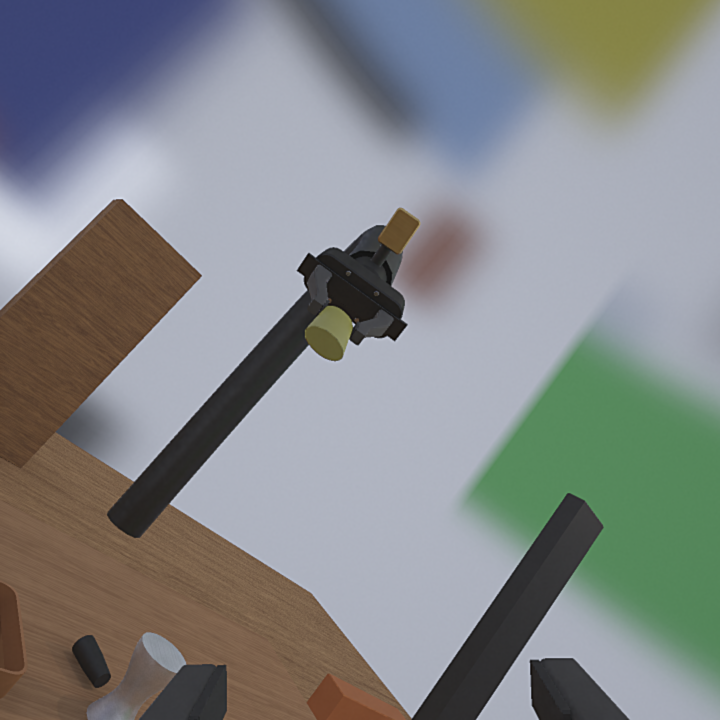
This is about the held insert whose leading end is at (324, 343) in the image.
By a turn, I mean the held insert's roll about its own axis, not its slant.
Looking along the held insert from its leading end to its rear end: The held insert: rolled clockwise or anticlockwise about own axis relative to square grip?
clockwise
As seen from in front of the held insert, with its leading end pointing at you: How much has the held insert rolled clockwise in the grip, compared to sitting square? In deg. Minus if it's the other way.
5.5
